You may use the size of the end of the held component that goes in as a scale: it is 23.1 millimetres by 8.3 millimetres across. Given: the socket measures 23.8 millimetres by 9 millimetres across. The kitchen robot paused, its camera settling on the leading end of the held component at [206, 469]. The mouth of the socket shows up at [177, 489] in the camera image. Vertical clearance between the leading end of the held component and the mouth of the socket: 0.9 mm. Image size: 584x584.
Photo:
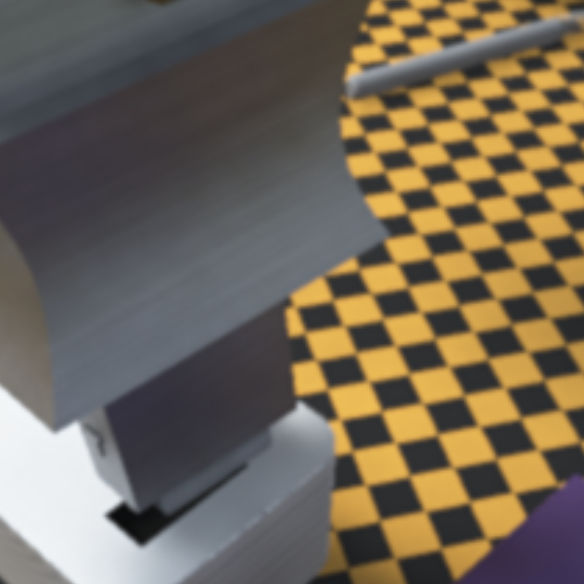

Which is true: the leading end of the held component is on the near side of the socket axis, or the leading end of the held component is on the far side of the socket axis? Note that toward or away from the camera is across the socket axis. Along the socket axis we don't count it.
far side

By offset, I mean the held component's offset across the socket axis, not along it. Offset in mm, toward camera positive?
-2.9 mm

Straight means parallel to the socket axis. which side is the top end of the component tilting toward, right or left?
left

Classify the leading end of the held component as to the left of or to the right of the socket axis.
right

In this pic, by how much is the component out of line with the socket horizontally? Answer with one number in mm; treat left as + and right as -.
-5.2 mm

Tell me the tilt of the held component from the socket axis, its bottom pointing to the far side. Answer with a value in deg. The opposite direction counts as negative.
-7

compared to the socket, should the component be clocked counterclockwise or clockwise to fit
counterclockwise

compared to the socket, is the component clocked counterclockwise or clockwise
clockwise
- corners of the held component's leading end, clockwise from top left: [140, 491], [241, 427], [269, 447], [168, 515]
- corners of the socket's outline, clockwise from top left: [105, 515], [210, 438], [246, 465], [141, 545]
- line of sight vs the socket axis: 40 degrees
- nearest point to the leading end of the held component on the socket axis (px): [176, 486]
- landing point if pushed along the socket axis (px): [206, 472]
